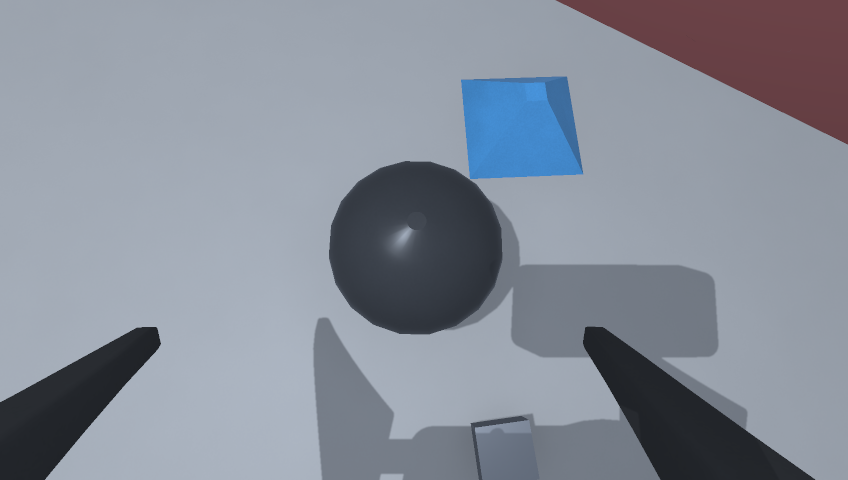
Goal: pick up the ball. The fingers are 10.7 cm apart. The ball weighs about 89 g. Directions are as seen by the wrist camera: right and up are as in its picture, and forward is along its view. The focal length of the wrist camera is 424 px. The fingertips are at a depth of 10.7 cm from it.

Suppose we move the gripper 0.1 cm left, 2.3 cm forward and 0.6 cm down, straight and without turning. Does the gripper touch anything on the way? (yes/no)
no

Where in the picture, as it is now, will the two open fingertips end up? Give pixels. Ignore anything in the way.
[204, 339] and [554, 339]

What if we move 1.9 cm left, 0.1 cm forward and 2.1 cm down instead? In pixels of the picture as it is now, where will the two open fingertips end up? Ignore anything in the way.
[86, 420] and [509, 417]

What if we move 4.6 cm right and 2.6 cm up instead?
[342, 230] and [762, 232]

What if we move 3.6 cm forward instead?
[226, 311] and [544, 311]

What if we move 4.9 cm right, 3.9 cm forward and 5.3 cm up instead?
[374, 154] and [683, 157]
